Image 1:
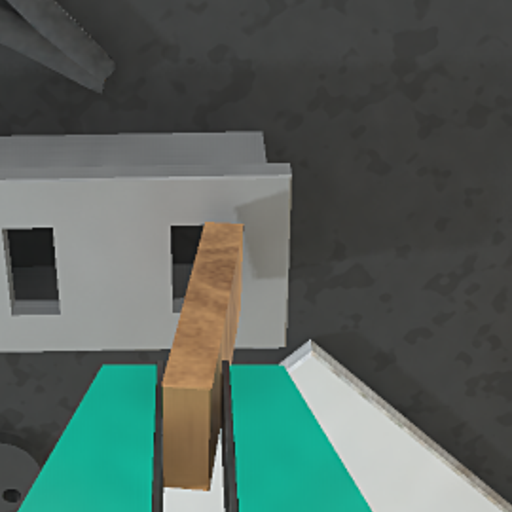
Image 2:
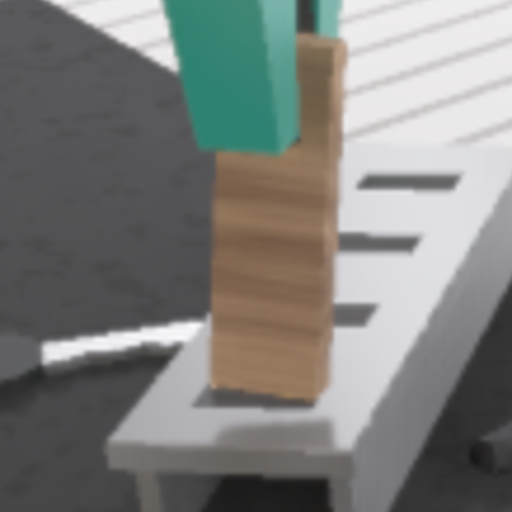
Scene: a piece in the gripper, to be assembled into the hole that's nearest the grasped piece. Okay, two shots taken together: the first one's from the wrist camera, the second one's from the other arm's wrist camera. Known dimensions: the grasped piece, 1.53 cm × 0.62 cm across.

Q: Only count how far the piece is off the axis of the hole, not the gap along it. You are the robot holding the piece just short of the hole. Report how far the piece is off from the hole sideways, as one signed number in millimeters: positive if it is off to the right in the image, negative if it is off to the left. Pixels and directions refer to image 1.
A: +4.5 mm
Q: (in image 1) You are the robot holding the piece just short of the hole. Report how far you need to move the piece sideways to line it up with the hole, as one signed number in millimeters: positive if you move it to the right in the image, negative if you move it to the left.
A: -4.5 mm
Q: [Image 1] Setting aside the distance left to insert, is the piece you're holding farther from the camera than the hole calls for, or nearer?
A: Nearer
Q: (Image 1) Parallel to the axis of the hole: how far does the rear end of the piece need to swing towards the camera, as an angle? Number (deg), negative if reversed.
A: -8
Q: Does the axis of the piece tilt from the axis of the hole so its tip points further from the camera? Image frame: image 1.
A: yes
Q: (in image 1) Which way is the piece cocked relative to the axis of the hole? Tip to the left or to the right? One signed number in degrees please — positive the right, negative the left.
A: 7
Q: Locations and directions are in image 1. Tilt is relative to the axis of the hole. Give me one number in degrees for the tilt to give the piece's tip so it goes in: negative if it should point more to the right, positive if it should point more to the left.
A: +7°
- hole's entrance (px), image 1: [196, 269]
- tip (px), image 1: [223, 265]
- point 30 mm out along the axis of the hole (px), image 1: [198, 385]
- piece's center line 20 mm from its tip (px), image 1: [210, 324]
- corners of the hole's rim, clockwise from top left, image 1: [170, 225], [221, 224], [221, 311], [172, 312]
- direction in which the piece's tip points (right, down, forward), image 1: [0.13, -0.39, 0.91]
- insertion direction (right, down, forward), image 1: [0.00, -0.50, 0.87]
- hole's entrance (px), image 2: [260, 395]
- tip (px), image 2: [269, 386]
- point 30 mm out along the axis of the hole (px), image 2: [232, 196]
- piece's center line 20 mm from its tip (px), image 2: [275, 248]
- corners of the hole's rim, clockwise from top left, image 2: [210, 380], [329, 383], [311, 410], [190, 406]
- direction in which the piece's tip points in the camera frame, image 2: [-0.13, 0.93, 0.36]
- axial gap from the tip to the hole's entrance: 3.6 mm
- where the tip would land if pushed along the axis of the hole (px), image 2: [273, 409]
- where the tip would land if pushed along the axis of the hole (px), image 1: [222, 253]
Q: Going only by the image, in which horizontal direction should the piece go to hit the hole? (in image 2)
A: Leftward
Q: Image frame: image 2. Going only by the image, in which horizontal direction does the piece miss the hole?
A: Rightward
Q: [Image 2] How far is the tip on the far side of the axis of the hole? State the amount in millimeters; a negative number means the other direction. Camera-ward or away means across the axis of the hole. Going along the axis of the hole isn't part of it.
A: -5.3
